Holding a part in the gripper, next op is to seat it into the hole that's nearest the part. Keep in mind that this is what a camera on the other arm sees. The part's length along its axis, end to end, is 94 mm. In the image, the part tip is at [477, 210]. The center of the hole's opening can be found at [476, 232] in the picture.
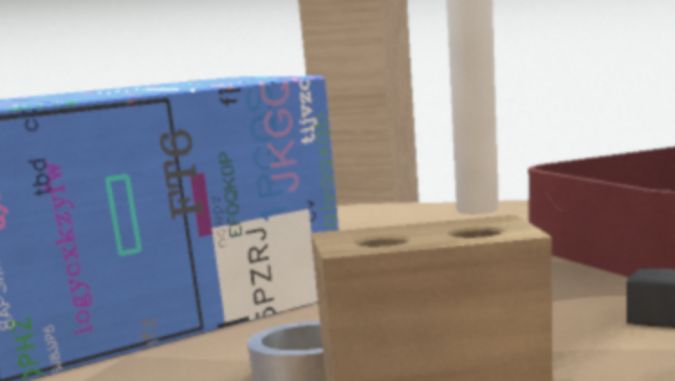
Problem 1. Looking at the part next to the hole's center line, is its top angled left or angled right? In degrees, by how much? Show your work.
Tip at [477, 210]
30 mm back along its center line: [472, 66]
If it were straight, that would be at [472, 66]
The difference has a component of 0.1 px left
At about 4.73 px/mm, that's 0.1 / 4.73 = 0.0 mm
Its top leans asin(0.0 / 30) = 0° that way
So: 0°
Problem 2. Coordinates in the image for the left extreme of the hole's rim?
[450, 233]
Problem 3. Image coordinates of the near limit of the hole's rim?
[476, 237]
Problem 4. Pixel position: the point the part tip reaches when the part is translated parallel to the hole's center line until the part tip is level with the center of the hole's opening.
[478, 231]
